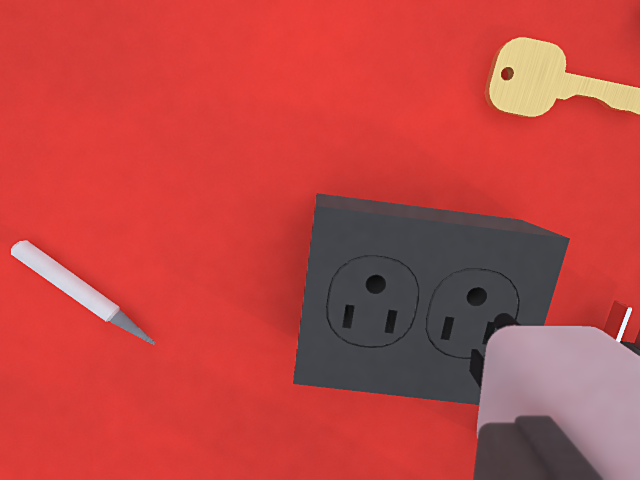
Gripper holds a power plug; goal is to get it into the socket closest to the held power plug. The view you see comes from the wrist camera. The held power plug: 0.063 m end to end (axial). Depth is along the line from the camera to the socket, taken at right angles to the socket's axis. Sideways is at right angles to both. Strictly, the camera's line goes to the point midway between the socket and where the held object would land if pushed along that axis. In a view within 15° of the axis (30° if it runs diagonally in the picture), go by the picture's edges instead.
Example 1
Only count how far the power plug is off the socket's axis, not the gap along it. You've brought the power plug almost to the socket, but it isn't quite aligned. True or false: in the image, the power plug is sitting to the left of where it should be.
False

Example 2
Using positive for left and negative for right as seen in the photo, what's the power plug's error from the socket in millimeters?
-0.8 mm

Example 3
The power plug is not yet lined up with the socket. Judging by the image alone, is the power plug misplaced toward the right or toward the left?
Toward the right

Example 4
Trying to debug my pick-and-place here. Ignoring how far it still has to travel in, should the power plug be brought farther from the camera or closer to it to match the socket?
Closer

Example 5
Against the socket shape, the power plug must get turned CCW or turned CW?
CW
